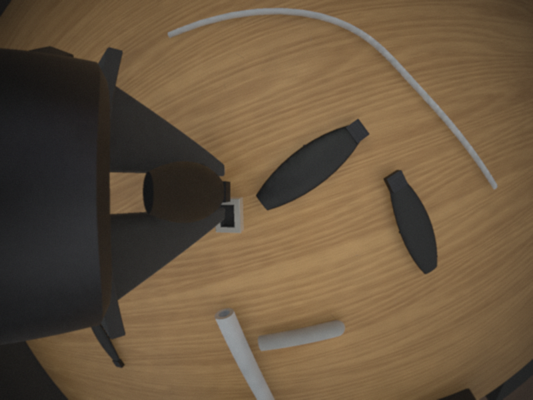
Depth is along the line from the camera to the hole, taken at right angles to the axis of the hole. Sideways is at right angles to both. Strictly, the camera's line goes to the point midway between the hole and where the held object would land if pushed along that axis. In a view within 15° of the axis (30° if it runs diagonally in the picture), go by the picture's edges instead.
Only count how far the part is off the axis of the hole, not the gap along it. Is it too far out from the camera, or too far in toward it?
Too far in toward the camera, 5.9 mm.
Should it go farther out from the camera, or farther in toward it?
Farther out from the camera, 5.9 mm.
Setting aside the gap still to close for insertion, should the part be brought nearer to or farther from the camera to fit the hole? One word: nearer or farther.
farther
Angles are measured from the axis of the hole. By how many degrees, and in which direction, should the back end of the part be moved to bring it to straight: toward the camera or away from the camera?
3°, away from the camera
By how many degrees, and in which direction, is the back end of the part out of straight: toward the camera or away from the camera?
3°, toward the camera
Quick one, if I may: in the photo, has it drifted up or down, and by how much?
Up, 11.2 mm
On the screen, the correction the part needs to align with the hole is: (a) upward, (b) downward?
(b) downward
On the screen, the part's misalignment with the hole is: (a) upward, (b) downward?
(a) upward
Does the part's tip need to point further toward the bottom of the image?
No
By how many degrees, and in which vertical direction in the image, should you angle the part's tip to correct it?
5° up
